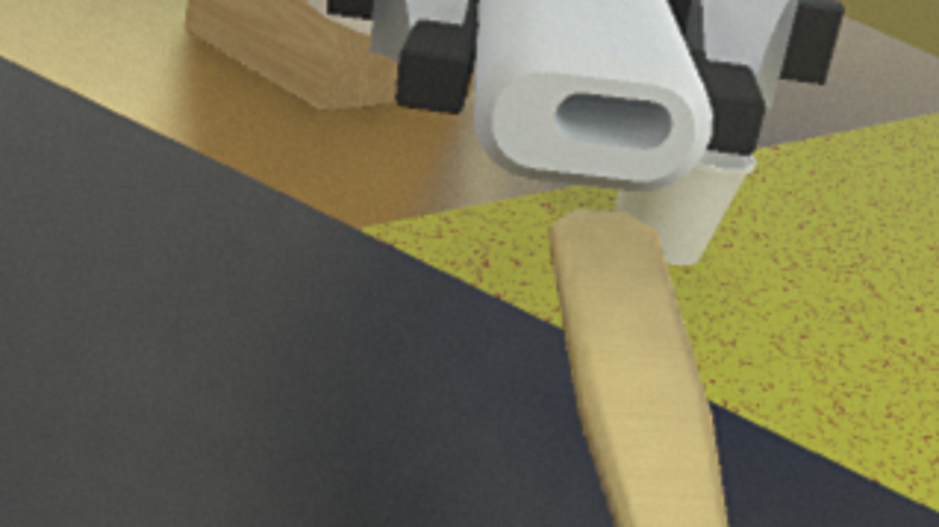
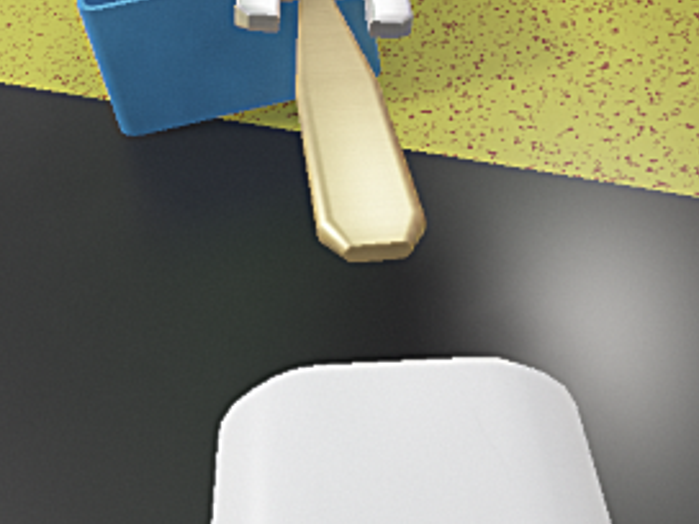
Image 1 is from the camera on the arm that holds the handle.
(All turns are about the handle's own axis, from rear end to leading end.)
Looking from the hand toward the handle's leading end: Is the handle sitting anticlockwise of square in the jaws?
no
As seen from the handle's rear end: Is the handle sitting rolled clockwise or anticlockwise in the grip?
clockwise
